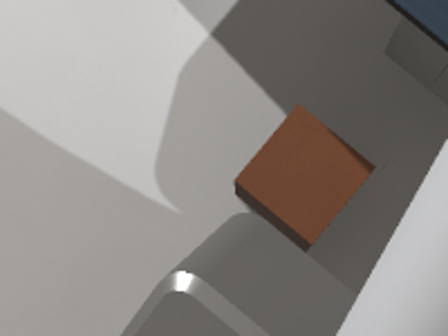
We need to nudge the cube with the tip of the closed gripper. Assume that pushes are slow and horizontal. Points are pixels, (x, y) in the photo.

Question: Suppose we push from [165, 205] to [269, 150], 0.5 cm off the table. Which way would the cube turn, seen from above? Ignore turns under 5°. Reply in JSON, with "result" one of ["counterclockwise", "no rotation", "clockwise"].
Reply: {"result": "clockwise"}
